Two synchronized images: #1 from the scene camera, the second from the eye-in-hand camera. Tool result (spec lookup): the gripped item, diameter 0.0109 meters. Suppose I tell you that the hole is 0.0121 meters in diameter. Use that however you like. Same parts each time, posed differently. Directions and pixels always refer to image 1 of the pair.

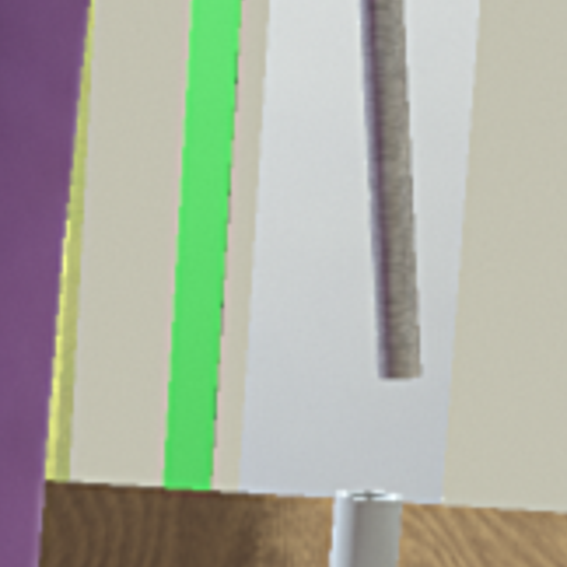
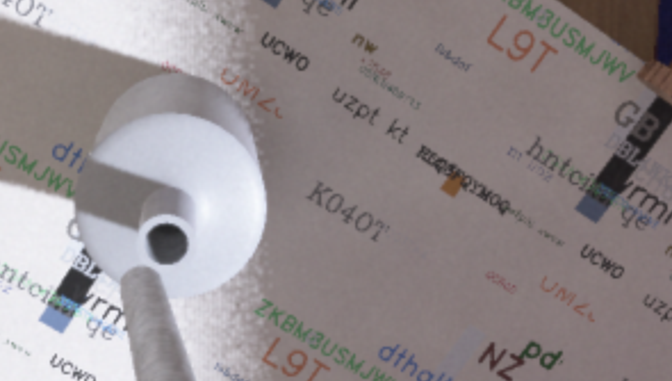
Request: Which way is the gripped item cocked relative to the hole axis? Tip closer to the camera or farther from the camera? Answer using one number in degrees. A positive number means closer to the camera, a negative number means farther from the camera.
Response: -5
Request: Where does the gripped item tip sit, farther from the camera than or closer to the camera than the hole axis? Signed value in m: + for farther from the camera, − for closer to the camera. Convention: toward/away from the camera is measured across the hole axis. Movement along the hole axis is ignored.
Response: +0.0018
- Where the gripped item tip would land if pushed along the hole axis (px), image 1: (390, 495)
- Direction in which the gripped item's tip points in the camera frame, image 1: [0.08, 0.98, 0.21]
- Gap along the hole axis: 0.0301 m

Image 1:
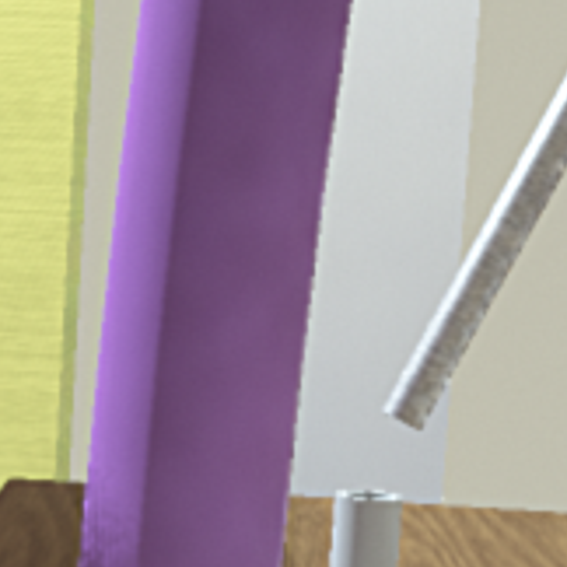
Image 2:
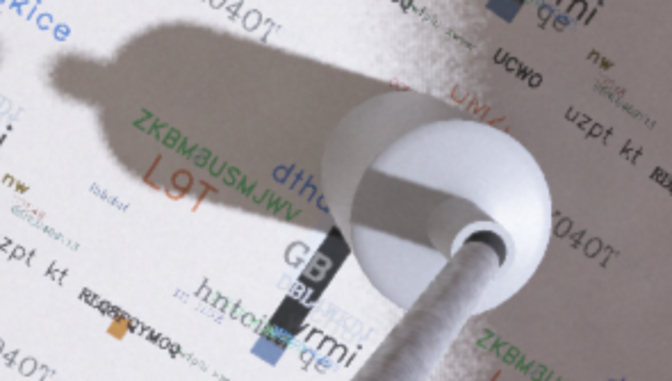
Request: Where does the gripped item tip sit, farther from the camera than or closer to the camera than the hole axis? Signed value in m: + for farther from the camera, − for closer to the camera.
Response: -0.0023
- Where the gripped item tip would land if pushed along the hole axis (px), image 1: (395, 498)
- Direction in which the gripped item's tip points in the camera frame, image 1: [-0.46, 0.87, 0.16]
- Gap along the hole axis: 0.0195 m

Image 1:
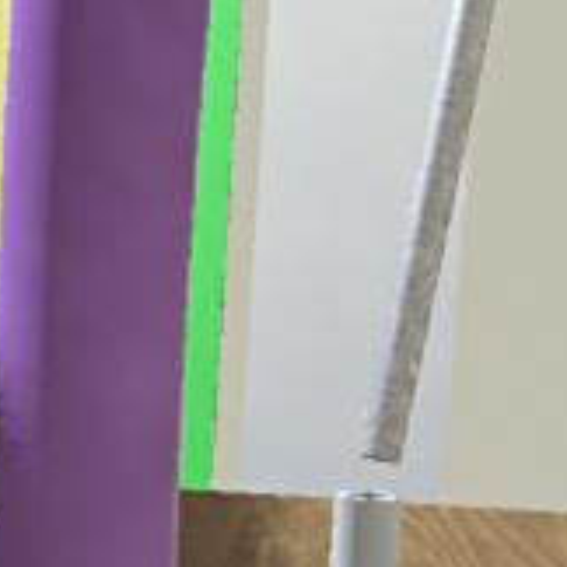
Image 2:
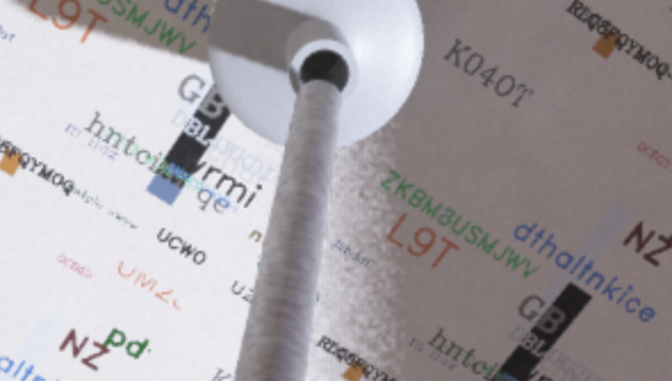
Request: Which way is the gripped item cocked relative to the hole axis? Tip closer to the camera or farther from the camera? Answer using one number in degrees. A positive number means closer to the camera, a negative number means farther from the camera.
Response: +11
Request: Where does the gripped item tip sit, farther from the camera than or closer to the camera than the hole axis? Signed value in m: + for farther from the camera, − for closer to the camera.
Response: +0.0046
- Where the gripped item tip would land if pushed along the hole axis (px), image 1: (376, 493)
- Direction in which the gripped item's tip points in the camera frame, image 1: [-0.21, 0.98, -0.03]
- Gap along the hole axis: 0.0087 m

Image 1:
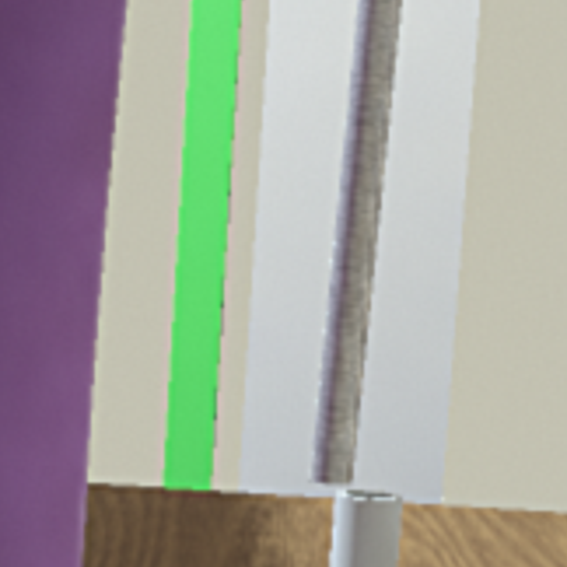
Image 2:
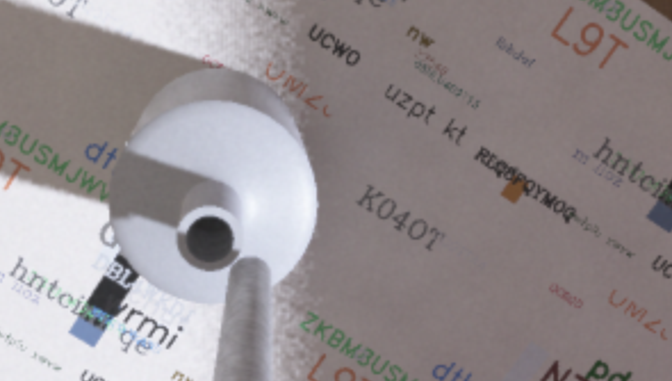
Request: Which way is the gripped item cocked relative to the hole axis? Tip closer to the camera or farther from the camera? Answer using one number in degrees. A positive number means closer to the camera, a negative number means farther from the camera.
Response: -2
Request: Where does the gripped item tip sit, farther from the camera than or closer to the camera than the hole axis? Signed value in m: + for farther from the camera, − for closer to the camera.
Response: +0.0096
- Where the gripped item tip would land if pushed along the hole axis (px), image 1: (330, 487)
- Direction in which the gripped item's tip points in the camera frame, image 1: [-0.08, 0.98, 0.19]
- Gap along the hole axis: 0.0017 m
